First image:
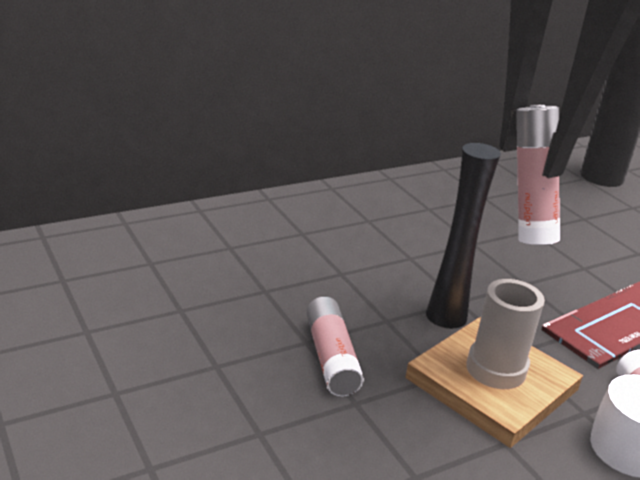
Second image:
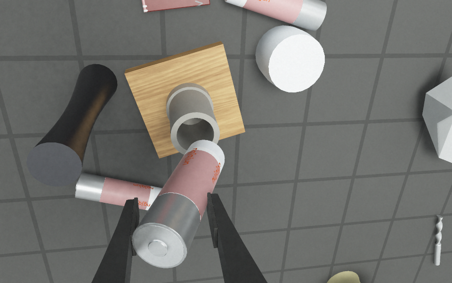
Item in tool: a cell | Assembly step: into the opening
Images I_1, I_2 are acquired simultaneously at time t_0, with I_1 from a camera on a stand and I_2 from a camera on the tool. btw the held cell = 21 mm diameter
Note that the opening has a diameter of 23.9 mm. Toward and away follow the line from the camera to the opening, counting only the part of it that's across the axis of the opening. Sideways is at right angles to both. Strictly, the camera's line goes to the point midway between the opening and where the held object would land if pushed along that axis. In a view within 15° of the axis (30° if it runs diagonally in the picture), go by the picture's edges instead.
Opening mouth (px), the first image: [515, 294]
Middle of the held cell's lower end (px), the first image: [539, 240]
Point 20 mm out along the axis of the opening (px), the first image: [523, 264]
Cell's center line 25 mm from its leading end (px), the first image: [538, 194]
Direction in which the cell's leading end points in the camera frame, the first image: [0.07, 0.97, 0.21]
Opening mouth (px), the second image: [195, 135]
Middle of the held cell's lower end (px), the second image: [205, 157]
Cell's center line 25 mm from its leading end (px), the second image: [193, 181]
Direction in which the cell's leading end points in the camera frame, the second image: [0.20, -0.43, 0.88]
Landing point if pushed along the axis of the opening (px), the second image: [199, 129]
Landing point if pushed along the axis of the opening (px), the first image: [524, 295]
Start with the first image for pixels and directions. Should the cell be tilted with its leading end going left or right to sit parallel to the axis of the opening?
Left
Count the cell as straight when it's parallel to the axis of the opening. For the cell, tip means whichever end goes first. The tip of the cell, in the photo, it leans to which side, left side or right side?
right
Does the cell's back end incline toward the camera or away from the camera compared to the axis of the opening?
Away
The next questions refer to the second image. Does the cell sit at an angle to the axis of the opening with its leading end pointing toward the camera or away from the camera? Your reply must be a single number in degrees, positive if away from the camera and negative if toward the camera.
5
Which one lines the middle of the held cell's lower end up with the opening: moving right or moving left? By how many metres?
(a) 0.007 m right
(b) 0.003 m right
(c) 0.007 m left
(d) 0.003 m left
d
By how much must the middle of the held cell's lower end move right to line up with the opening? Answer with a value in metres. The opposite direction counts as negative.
-0.003
